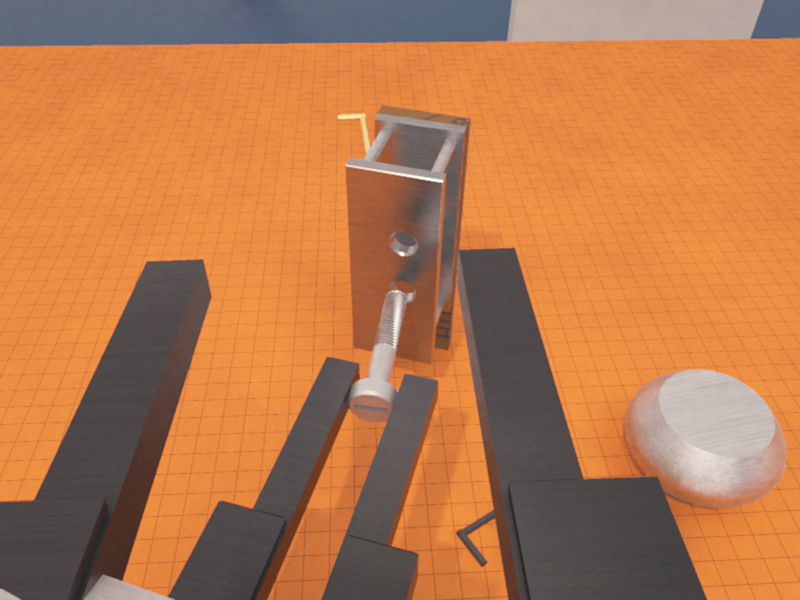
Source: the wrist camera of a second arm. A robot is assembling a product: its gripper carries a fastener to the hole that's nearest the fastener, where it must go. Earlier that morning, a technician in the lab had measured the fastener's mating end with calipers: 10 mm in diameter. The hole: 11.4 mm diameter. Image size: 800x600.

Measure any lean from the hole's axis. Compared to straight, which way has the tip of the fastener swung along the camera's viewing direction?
Away from the camera
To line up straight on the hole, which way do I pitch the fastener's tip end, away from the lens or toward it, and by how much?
Toward the lens, 2°
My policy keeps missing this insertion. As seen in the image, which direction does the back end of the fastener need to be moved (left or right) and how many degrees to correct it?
Left, 7 degrees
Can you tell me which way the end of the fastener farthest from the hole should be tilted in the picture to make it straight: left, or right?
Left
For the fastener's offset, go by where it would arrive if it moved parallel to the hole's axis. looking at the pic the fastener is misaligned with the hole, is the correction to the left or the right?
to the right
